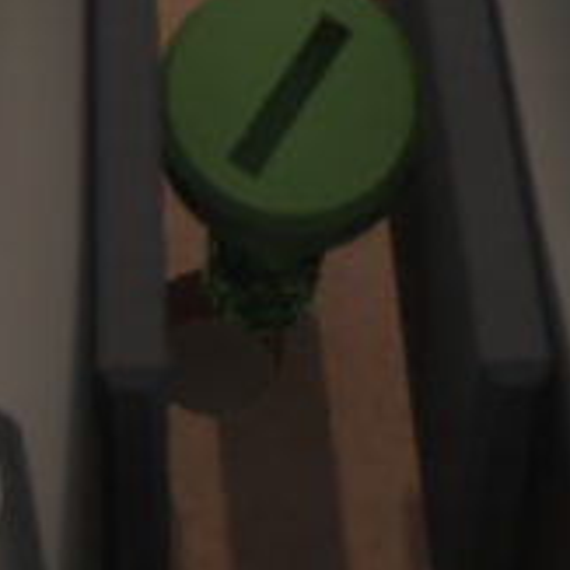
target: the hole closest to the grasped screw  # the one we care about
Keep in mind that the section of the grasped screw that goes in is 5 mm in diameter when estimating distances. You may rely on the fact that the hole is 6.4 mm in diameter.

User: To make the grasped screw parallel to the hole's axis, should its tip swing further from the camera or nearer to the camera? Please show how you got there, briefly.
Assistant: Tip at (259, 279)
20 mm back along its center line: (285, 124)
If it were straight, that would be at (274, 104)
The difference has a component of 18.0 px nearer to the camera
At about 26.28 px/mm, that's 18.0 / 26.28 = 0.7 mm
Its rear end leans asin(0.7 / 20) = 2° that way, so its tip points further from the camera
Answer: nearer
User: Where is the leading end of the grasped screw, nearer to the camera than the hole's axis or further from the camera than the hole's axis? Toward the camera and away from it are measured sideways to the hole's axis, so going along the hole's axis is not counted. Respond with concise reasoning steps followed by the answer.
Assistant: Tip at (259, 279), hole at (211, 340)
Gap along the axis ≈ 1.4 mm
Pushed straight in, it lands at (258, 289)
Its miss has a component of 54.6 px further from the camera
Scale that way ≈ 22.82 px/mm
Offset = 54.6 / 22.82 = 2.4 mm
Answer: further
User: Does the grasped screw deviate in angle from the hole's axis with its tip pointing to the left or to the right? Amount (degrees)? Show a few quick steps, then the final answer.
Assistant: Tip at (259, 279)
20 mm back along its center line: (285, 124)
If it were straight, that would be at (274, 104)
The difference has a component of 12.0 px to the right
At about 27.88 px/mm, that's 12.0 / 27.88 = 0.4 mm
Its rear end leans asin(0.4 / 20) = 1° that way, so its tip points to the left
Answer: left, 1 deg
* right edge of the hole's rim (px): (284, 346)
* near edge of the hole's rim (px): (205, 415)
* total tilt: 2 deg
